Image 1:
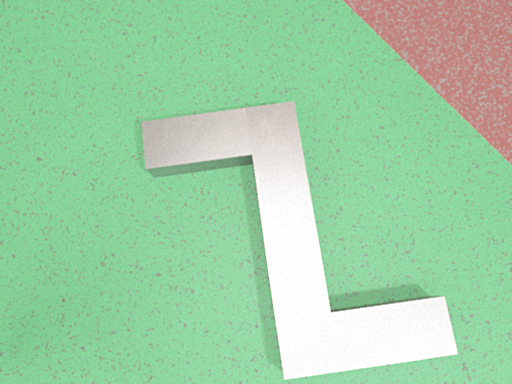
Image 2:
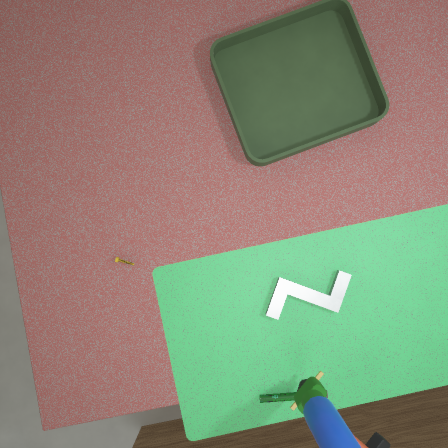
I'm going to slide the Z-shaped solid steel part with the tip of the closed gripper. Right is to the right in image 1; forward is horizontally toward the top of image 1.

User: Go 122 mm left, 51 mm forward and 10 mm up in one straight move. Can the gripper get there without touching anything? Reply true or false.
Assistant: true
